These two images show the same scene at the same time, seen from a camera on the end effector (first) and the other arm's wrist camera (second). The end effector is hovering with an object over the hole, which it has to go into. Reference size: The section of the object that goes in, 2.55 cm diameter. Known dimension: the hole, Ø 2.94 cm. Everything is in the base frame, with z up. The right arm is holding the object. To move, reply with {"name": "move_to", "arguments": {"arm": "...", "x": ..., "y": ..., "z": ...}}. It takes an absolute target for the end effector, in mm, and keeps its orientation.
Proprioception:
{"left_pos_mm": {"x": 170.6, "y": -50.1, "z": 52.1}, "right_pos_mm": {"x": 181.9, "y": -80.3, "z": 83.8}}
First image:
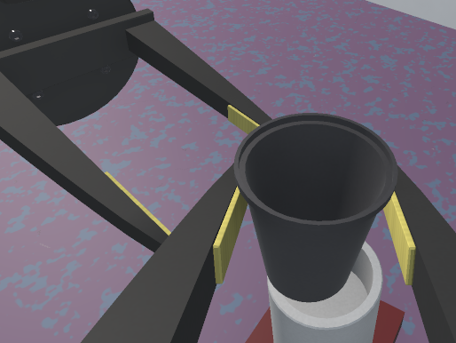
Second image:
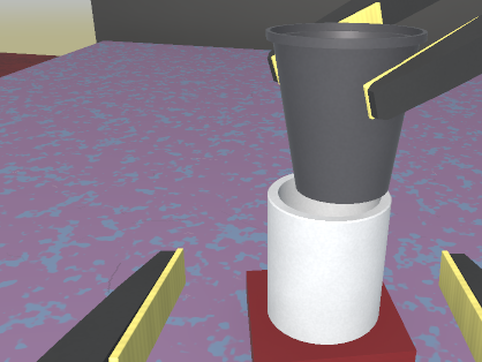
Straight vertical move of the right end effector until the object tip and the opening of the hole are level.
{"name": "move_to", "arguments": {"arm": "right", "x": 181.9, "y": -80.3, "z": 79.4}}

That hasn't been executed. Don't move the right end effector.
{"name": "move_to", "arguments": {"arm": "right", "x": 181.9, "y": -80.3, "z": 83.8}}
